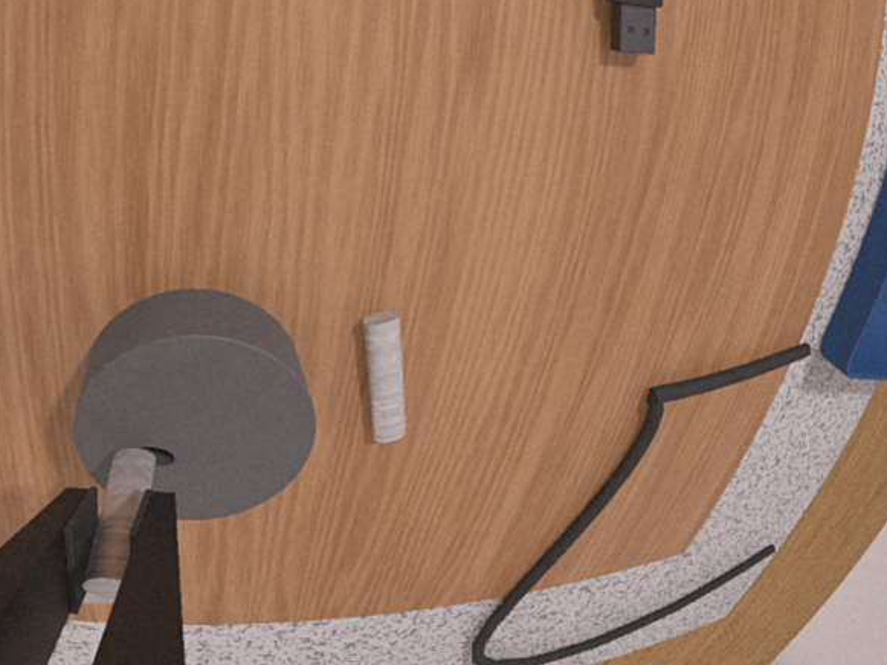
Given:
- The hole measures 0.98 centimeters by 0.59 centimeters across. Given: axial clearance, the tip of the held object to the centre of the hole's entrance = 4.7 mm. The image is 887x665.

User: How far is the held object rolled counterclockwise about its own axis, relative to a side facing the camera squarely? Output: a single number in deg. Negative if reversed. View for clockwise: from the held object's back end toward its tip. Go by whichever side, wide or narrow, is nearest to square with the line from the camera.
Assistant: +13
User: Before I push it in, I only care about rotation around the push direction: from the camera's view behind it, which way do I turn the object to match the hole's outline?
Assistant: Clockwise
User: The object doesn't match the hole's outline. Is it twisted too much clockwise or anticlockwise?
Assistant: anticlockwise
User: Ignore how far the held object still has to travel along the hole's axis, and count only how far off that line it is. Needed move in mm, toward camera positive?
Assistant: -3.8 mm
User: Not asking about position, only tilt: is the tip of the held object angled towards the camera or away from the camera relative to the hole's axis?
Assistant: away
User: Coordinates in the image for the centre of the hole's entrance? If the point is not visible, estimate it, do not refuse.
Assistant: [154, 458]
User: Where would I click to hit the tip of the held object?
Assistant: [134, 458]
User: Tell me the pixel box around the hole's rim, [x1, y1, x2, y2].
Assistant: [133, 448, 174, 467]
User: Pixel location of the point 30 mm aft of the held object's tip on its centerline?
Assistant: [115, 553]
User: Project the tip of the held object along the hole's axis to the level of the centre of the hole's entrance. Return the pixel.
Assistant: [135, 444]
